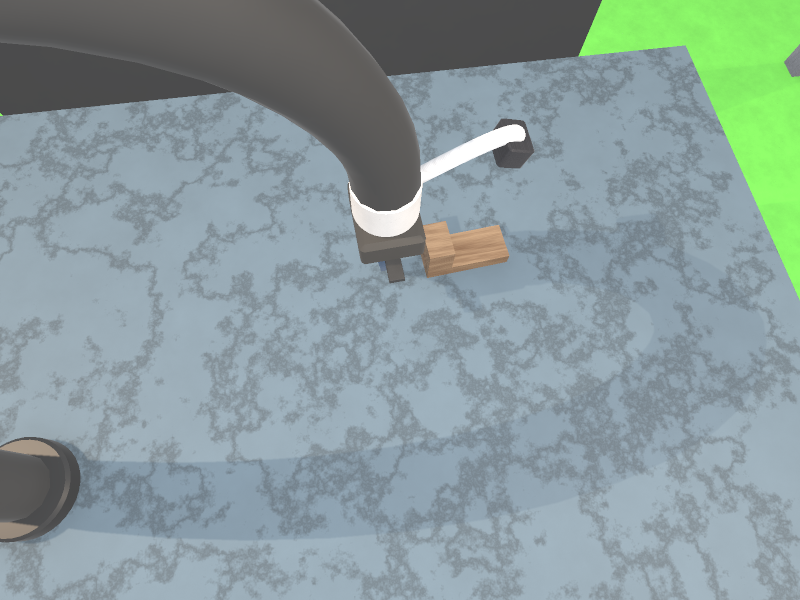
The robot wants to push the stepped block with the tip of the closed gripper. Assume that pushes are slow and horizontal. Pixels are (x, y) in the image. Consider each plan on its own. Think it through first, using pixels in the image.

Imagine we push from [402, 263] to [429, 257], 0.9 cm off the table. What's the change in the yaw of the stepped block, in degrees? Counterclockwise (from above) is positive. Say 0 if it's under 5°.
Center of mass: [453, 249]
The line of the push goes through the center of mass.
That leaves almost no lever to turn it.
Answer: 0

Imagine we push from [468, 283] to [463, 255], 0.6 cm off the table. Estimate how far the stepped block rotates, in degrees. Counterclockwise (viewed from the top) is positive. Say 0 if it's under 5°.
Center of mass: [453, 249]
Looking along the push, its line passes 1.2 cm right of the center of mass.
Pushing on the right turns it counterclockwise.
Answer: 17

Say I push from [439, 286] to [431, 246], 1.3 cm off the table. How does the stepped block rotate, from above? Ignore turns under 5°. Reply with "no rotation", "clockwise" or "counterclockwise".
Center of mass: [453, 249]
Looking along the push, its line passes 2.2 cm left of the center of mass.
Pushing on the left turns it clockwise.
Answer: clockwise

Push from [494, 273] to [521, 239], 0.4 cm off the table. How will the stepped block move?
Center of mass: [453, 249]
Looking along the push, its line passes 4.9 cm right of the center of mass.
Pushing on the right turns it counterclockwise.
Answer: It slides, and turns counterclockwise by about 15° (seen from above).

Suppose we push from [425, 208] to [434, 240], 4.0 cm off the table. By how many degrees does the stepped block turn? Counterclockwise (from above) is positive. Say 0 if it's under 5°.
Center of mass: [453, 249]
Looking along the push, its line passes 2.2 cm right of the center of mass.
Pushing on the right turns it counterclockwise.
Answer: 23

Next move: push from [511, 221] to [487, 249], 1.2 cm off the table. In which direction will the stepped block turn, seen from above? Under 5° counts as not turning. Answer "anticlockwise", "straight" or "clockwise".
Center of mass: [453, 249]
Looking along the push, its line passes 2.7 cm left of the center of mass.
Pushing on the left turns it clockwise.
Answer: clockwise

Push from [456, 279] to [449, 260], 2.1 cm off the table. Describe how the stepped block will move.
Center of mass: [453, 249]
Looking along the push, its line passes 1.0 cm left of the center of mass.
Pushing on the left turns it clockwise.
Answer: It slides, and turns clockwise by about 15° (seen from above).

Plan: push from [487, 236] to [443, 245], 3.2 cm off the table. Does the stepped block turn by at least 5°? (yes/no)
Center of mass: [453, 249]
The line of the push goes through the center of mass.
That leaves almost no lever to turn it.
Answer: no
